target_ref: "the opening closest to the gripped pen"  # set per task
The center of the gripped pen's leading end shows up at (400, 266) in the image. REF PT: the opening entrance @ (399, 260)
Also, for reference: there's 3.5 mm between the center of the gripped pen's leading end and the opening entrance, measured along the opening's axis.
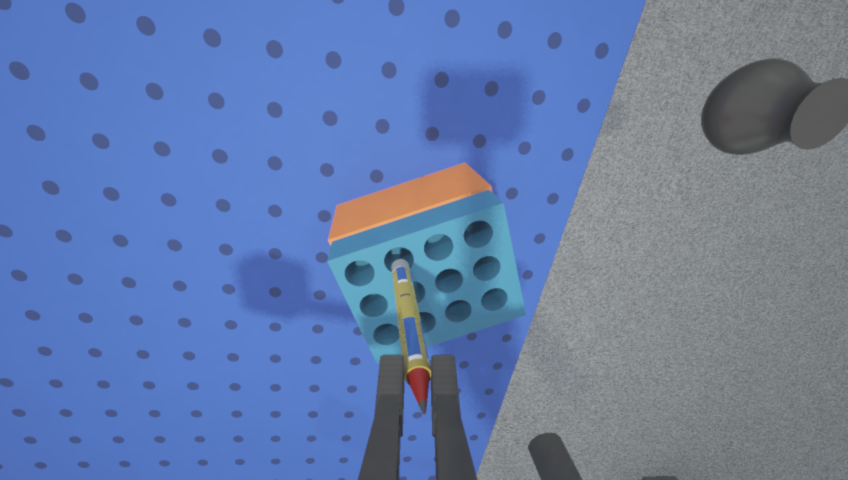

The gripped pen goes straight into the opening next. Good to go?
Yes. It's lined up and straight, so guide it straight in.
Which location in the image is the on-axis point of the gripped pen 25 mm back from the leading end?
(404, 290)
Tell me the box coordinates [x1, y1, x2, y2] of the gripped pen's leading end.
[393, 259, 407, 272]
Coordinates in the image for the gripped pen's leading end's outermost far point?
(401, 272)
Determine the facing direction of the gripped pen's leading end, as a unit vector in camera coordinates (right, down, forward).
[-0.12, -0.42, 0.90]
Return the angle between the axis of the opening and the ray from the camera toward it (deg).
28
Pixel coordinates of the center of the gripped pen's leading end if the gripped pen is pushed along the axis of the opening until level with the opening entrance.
(399, 263)
